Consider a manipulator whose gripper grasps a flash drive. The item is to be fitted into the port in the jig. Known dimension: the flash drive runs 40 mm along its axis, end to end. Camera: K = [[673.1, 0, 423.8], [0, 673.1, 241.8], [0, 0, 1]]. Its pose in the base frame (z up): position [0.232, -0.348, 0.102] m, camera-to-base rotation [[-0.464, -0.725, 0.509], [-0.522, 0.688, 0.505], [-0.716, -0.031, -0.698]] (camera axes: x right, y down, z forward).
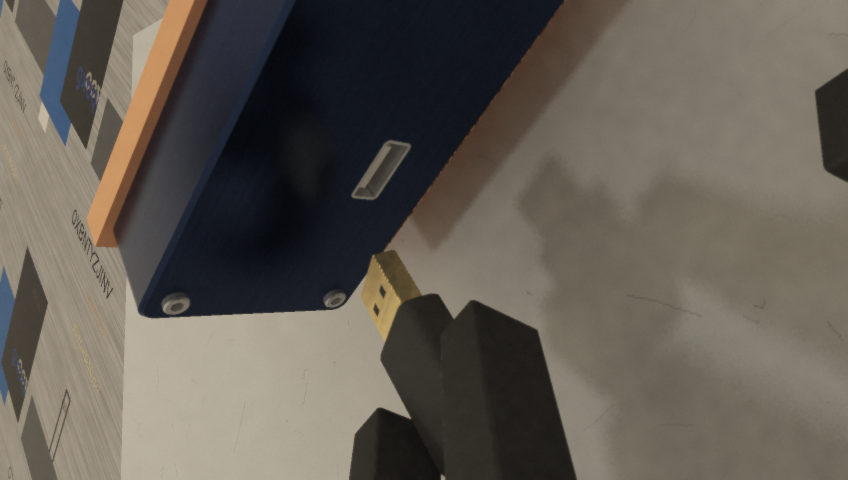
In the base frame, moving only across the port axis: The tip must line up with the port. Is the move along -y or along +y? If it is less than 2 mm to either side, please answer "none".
-y
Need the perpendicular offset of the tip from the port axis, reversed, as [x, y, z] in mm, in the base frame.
[0.0, -13.4, 0.9]
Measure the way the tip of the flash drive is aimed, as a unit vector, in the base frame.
[1.00, 0.00, 0.00]
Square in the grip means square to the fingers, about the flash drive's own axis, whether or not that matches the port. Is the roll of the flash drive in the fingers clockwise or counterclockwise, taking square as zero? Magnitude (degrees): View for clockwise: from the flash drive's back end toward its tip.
Counterclockwise, 20.0°
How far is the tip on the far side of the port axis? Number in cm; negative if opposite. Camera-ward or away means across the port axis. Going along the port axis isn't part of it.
+0.91
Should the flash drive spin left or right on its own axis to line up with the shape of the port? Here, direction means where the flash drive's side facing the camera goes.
Right
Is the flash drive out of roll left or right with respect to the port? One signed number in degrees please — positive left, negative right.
+20.0
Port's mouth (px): [380, 171]
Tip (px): [376, 273]
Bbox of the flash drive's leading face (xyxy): [359, 248, 395, 296]
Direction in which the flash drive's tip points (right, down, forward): [-0.46, -0.73, 0.51]
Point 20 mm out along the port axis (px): [434, 255]
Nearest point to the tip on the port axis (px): [411, 219]
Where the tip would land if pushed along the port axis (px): [349, 225]
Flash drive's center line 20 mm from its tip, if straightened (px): [429, 365]
